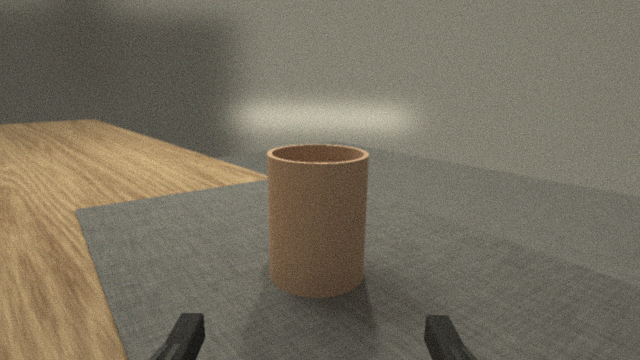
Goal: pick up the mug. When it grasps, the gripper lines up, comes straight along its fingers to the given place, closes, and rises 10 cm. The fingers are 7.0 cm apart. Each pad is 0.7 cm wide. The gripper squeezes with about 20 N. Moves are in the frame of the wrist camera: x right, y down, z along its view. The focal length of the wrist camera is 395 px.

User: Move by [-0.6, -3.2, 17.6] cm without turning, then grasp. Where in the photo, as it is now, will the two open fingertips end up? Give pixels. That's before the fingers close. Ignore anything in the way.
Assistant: [263, 198] and [355, 199]

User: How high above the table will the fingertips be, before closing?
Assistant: 7.0 cm

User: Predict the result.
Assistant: A finger hits the mug on the way in.
